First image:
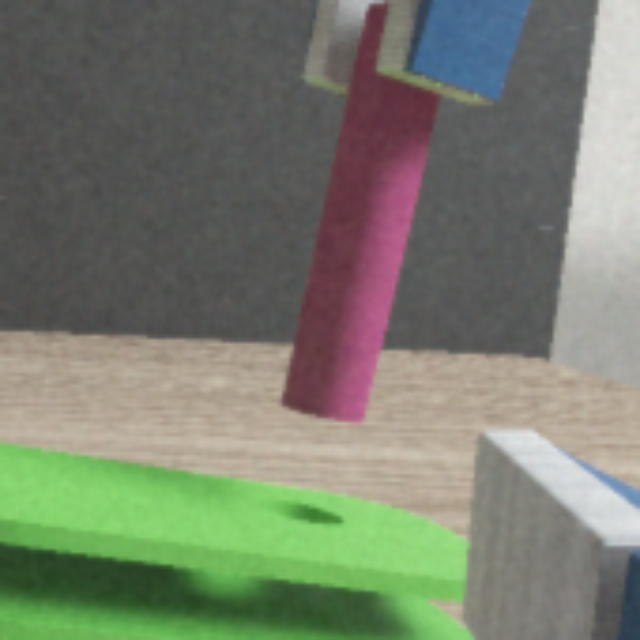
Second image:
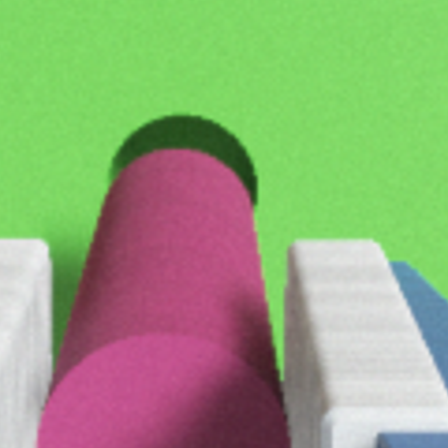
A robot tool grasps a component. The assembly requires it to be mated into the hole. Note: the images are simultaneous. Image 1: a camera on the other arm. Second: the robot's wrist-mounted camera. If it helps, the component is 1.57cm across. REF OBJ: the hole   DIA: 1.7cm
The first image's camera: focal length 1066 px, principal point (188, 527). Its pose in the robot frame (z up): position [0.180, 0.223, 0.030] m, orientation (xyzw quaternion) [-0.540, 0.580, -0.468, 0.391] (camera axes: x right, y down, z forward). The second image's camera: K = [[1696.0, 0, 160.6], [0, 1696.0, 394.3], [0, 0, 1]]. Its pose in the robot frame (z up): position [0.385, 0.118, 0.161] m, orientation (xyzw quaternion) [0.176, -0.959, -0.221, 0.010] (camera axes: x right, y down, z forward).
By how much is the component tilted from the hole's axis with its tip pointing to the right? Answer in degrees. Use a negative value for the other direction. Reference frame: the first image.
-0.1
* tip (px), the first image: (321, 413)
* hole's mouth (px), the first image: (301, 511)
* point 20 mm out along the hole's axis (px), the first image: (324, 408)
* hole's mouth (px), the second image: (181, 190)
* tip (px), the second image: (176, 226)
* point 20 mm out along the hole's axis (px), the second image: (179, 227)
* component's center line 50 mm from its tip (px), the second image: (168, 367)
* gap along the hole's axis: 19 mm
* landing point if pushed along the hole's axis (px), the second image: (178, 192)
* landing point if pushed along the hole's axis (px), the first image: (299, 511)
